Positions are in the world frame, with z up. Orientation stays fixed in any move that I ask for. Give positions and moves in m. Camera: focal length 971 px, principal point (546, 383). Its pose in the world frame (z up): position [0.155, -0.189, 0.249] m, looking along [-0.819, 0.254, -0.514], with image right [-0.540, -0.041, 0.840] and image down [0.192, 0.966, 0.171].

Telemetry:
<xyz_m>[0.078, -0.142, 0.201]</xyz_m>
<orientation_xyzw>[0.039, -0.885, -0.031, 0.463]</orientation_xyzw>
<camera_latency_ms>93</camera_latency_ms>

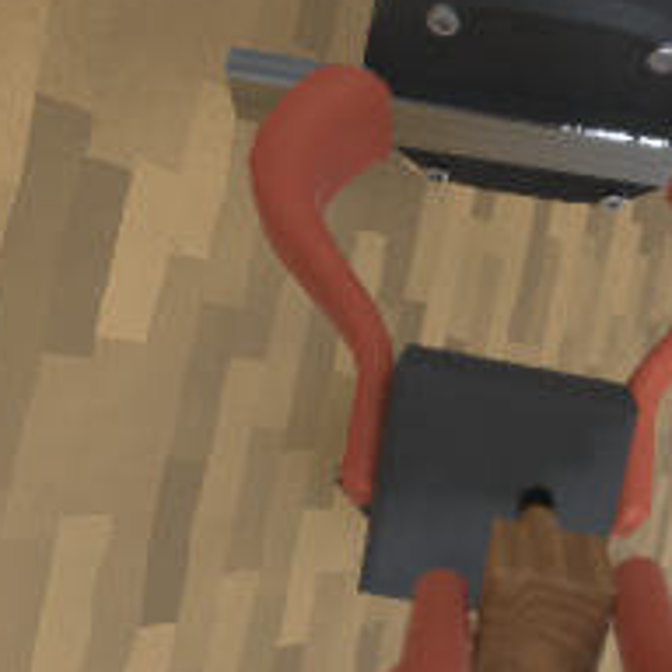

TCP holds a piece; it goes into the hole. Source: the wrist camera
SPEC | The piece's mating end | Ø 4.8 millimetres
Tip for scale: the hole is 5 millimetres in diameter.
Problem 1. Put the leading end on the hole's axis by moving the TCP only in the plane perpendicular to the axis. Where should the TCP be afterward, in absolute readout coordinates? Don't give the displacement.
[0.078, -0.142, 0.201]
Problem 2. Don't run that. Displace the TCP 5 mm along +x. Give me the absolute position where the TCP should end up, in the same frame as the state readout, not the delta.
[0.083, -0.142, 0.201]
